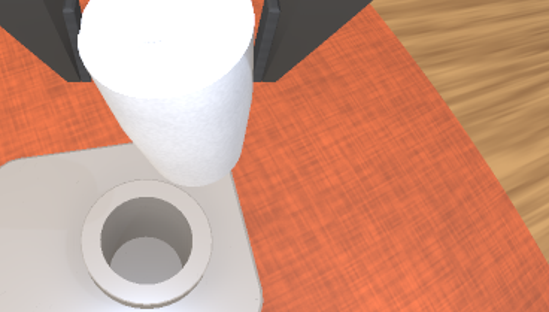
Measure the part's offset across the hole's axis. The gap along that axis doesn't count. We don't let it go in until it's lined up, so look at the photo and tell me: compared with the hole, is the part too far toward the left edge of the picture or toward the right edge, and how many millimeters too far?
Toward the right edge, 9.9 mm

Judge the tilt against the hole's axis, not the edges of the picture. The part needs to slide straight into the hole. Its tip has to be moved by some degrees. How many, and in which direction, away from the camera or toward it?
1.9 degrees, toward the camera.

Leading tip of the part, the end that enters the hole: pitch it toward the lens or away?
Toward the lens

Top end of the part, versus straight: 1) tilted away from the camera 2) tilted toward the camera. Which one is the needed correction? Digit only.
1

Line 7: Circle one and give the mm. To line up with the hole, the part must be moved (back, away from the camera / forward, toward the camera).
Forward, toward the camera, 12.8 mm

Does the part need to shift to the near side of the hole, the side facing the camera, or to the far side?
near

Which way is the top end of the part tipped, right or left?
It's tipped left.

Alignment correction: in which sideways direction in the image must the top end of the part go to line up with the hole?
Right

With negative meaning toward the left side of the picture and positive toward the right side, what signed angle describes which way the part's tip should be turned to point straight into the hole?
-11.4°
